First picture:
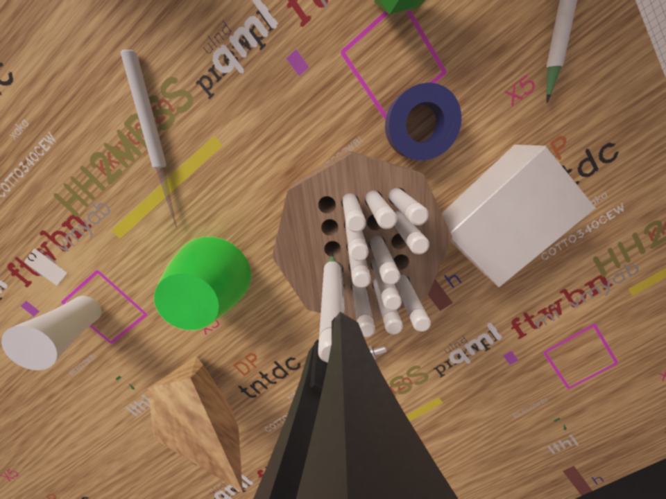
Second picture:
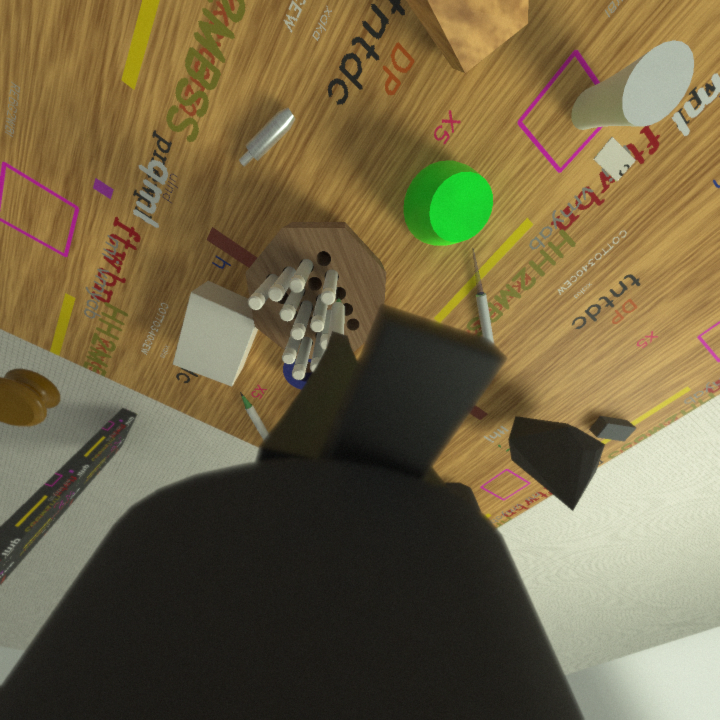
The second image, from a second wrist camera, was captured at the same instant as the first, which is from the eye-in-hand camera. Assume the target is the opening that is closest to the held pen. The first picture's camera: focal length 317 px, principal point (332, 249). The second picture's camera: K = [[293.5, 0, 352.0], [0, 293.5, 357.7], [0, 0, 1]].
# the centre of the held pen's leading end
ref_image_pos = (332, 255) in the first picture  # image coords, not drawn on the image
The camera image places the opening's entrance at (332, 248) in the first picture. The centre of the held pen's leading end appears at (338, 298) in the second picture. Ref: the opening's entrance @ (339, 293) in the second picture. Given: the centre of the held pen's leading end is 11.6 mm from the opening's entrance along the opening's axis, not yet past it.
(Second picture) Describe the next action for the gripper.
It's lined up and straight, so guide it straight in.
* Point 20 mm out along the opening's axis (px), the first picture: (332, 260)
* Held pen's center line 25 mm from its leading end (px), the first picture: (332, 272)
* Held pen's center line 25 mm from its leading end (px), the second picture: (337, 310)
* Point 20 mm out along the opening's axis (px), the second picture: (338, 302)
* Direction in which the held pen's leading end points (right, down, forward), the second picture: [-0.01, -0.50, 0.87]
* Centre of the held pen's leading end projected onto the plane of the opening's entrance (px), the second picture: (339, 293)
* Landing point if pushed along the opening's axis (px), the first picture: (332, 249)
